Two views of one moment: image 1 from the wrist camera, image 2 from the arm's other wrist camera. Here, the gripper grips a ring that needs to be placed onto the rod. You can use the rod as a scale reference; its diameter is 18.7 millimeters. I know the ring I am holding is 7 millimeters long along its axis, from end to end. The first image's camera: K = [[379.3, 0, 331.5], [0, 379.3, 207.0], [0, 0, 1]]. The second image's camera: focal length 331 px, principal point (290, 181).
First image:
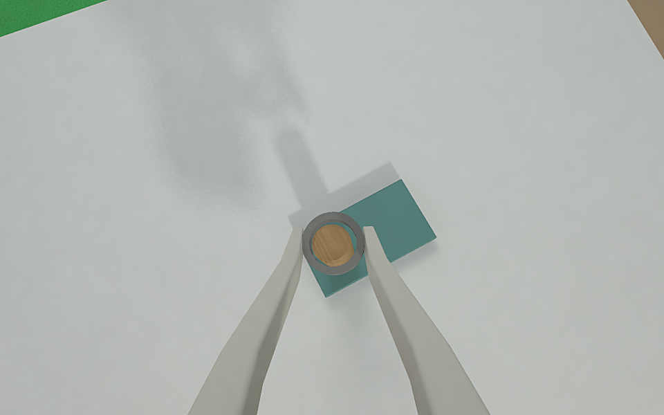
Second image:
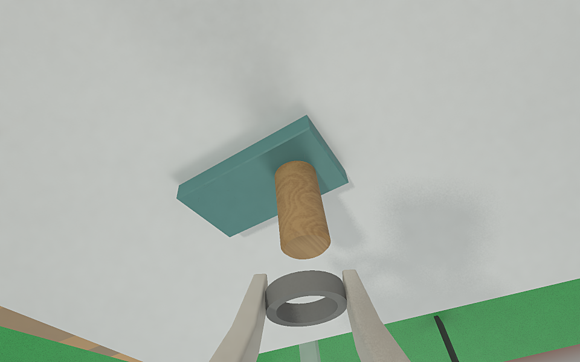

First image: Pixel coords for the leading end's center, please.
(334, 244)
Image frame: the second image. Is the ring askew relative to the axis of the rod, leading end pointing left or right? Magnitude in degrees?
0 deg
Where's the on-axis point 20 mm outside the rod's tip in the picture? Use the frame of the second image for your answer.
(314, 299)
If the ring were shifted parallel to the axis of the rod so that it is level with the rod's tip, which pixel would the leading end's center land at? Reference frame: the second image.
(298, 244)
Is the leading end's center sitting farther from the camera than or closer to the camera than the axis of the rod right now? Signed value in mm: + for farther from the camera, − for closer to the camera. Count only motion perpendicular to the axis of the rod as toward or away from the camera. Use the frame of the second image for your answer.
-3.0
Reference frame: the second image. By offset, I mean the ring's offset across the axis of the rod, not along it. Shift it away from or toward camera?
Away
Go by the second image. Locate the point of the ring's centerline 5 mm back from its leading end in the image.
(306, 305)
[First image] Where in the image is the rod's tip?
(331, 243)
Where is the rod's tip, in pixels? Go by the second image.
(306, 247)
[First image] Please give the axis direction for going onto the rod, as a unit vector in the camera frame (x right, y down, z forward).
[0.09, 0.22, 0.97]
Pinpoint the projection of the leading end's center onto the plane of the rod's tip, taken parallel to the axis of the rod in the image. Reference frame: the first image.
(337, 249)
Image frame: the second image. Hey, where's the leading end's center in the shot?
(304, 290)
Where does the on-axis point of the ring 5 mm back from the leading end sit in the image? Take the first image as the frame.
(333, 243)
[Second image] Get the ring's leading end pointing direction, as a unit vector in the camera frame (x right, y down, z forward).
[-0.09, -0.71, 0.70]
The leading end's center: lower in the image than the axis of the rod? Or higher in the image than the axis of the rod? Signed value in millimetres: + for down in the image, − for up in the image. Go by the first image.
2.9
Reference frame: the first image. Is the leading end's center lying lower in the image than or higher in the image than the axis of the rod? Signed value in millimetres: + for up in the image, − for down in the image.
-2.9
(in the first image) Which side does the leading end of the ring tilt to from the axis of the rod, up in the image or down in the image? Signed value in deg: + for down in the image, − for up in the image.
0
